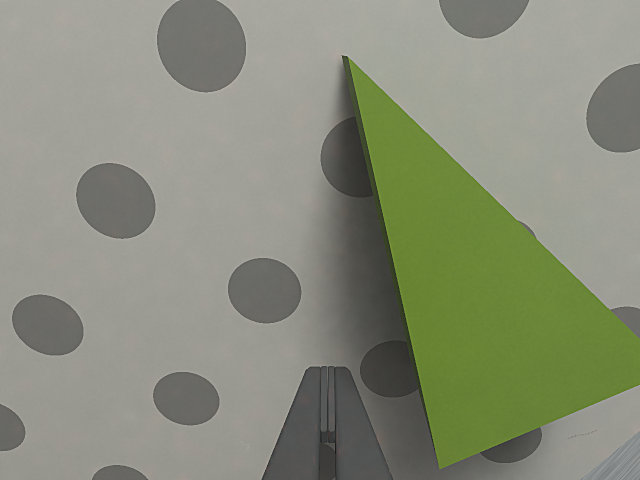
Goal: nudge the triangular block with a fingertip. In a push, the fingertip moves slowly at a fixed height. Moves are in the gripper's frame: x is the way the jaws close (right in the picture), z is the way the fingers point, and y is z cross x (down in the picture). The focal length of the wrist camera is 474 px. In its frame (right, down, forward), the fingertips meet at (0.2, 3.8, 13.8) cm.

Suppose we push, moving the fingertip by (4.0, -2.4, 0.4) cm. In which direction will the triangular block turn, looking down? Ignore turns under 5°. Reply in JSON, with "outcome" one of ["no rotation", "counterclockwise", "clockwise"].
{"outcome": "counterclockwise"}

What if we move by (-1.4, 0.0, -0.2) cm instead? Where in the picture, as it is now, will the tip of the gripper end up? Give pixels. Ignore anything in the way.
(280, 376)

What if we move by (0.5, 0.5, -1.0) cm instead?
(346, 413)

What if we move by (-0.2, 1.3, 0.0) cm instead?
(320, 402)

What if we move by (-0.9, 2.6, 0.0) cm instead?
(301, 428)

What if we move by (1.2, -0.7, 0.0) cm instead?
(370, 353)
